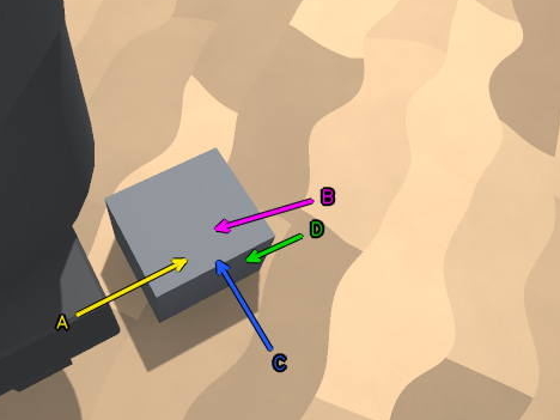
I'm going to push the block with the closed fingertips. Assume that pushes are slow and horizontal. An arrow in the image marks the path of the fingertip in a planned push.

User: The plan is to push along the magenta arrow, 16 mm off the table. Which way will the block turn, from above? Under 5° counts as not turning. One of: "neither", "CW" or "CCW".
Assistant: neither
